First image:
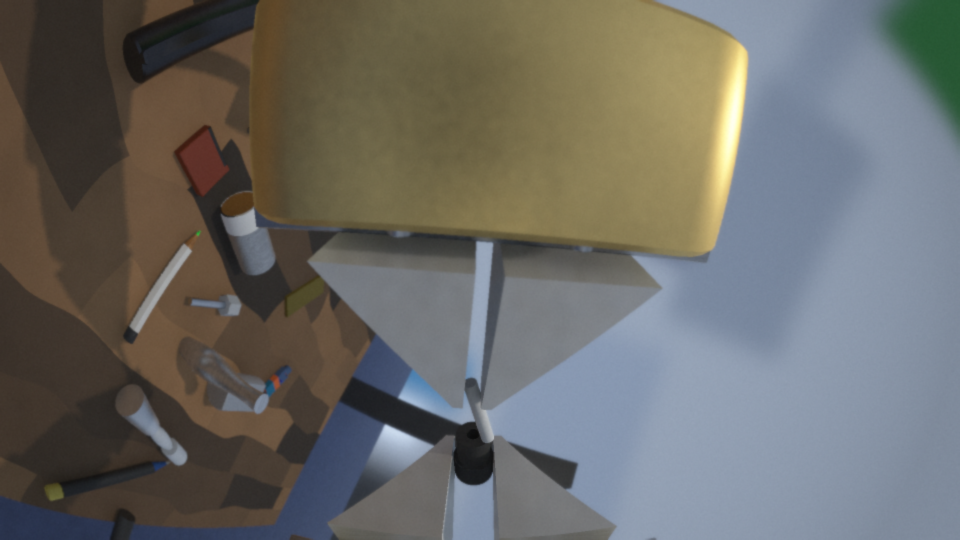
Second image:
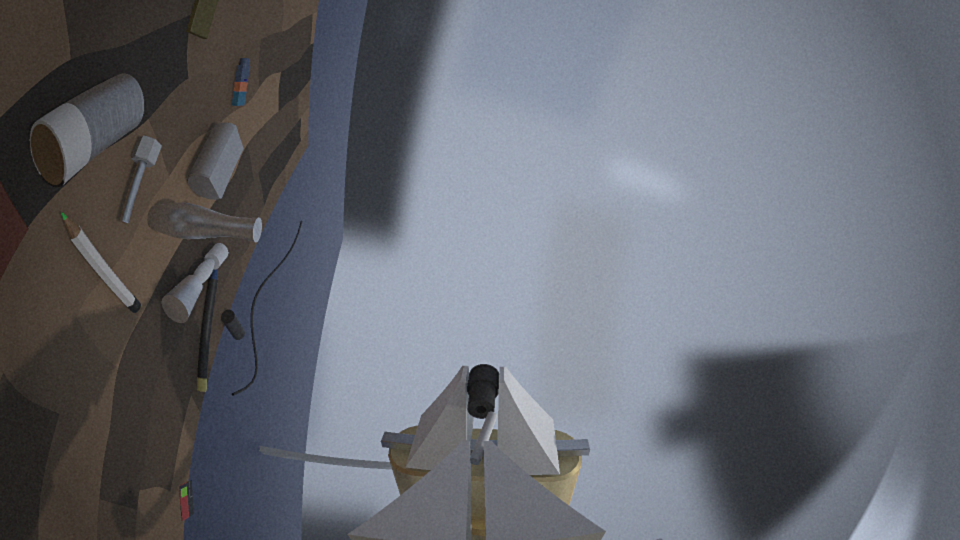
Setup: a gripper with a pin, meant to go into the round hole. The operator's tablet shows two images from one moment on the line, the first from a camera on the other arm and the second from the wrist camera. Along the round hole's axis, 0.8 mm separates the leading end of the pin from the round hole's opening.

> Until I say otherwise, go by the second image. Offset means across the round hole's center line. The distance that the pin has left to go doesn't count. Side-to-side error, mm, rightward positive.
5 mm
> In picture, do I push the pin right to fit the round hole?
No
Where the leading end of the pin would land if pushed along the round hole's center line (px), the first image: (487, 439)
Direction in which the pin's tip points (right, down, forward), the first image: [0.21, 0.89, 0.40]
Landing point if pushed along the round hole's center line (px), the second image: (492, 413)
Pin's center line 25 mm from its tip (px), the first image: (471, 386)
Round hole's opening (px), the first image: (473, 434)
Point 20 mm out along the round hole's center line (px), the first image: (472, 394)
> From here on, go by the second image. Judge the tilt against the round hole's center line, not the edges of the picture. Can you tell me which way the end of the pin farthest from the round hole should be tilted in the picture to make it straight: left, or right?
Right
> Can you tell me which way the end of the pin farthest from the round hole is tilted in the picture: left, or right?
Left
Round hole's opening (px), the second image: (480, 409)
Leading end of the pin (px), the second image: (492, 415)
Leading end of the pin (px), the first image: (487, 437)
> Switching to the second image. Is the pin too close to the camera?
No.
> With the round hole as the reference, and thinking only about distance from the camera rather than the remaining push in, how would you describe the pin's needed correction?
Closer to the camera
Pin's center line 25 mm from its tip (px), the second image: (475, 458)
